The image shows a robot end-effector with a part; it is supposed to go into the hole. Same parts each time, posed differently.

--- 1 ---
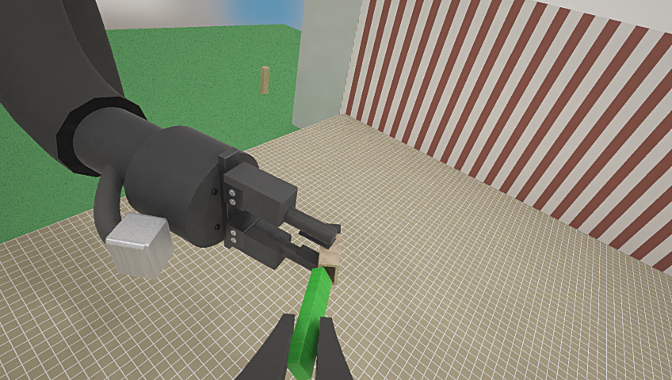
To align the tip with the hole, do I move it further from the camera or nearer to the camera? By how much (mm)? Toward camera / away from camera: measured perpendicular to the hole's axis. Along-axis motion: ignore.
0.0 mm

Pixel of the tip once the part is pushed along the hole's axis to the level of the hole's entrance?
(322, 274)

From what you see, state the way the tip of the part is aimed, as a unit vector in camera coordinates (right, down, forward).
[0.16, -0.53, 0.83]

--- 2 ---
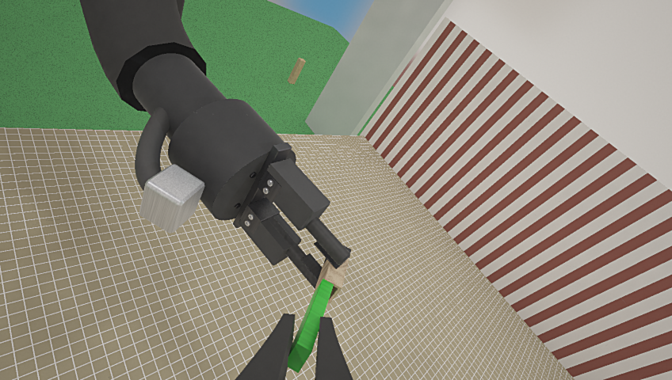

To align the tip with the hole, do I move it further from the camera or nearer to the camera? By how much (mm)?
Further, 3.8 mm

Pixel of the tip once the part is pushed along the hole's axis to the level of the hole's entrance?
(324, 286)

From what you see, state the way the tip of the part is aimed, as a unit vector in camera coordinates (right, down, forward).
[0.16, -0.22, 0.96]
